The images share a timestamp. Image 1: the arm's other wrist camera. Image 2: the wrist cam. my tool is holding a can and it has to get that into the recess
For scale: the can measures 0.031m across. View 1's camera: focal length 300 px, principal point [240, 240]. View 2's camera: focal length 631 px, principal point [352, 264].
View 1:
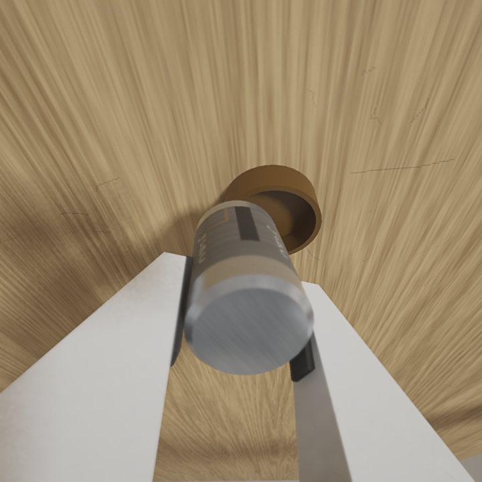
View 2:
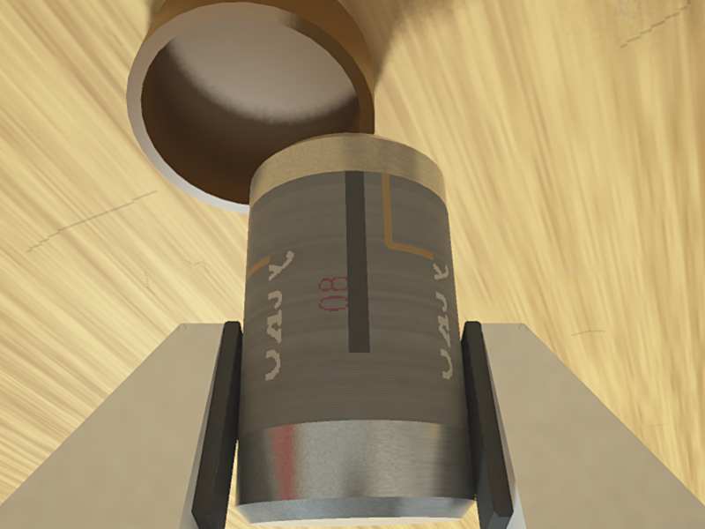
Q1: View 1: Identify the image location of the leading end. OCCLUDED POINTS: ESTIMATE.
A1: [235, 237]
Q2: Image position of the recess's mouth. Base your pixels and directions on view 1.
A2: [271, 226]
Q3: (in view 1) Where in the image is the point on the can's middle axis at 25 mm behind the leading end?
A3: [241, 273]
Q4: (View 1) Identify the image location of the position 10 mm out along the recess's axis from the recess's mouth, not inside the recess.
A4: [273, 243]
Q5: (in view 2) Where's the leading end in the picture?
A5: [347, 182]
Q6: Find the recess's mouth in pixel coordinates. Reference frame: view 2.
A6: [252, 123]
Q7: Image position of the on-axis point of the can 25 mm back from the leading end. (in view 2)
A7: [351, 330]
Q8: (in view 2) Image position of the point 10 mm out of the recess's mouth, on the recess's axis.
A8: [246, 158]
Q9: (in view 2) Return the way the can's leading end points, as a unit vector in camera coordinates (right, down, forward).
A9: [-0.02, -0.91, 0.41]
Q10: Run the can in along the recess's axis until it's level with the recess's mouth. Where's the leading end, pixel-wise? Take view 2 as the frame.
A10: [348, 133]
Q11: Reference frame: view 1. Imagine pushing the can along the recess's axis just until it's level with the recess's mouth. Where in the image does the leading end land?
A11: [236, 213]
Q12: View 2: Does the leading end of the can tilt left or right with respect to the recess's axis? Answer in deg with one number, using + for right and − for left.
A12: -4
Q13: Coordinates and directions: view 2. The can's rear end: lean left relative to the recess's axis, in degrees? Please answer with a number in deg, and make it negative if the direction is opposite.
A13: -4
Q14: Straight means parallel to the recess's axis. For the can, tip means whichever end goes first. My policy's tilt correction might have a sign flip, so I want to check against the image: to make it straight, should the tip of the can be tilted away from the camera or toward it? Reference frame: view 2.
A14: The tip should be tilted away from the camera.
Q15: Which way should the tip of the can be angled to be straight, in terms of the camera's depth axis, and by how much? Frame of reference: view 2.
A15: Away from the camera, 19°
